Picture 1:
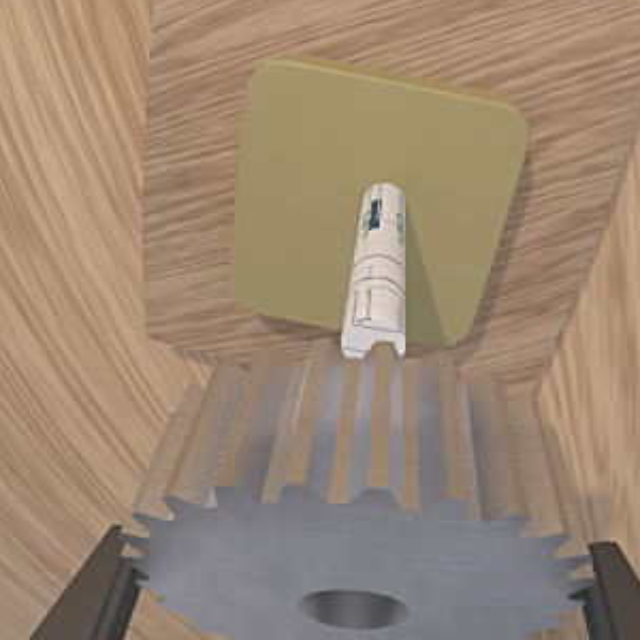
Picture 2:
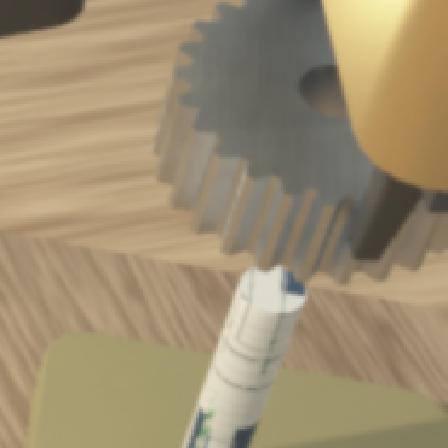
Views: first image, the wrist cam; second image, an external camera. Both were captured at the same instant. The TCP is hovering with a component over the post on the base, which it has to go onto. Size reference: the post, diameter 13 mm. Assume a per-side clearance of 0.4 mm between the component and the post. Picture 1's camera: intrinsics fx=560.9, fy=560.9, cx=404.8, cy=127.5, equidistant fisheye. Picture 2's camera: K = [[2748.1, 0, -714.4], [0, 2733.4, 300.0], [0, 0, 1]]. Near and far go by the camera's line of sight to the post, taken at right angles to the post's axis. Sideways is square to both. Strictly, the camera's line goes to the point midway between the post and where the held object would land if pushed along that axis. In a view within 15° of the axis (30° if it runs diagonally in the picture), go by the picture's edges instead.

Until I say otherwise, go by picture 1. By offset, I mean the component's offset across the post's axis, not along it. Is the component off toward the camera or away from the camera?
toward the camera
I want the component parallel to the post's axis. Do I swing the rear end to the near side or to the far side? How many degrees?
0°
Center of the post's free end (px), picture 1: (373,344)
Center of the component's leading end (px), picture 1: (362,485)
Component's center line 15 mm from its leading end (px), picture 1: (356,569)
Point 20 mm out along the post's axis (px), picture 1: (367,416)
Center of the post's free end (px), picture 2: (273,289)
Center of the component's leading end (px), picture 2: (309,168)
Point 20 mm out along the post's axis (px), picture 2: (296,224)
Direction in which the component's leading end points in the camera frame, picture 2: [0.04, 0.64, 0.77]
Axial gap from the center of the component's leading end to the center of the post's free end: 36.1 mm
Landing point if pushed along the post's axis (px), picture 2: (266,288)
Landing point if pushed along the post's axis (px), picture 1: (373,339)
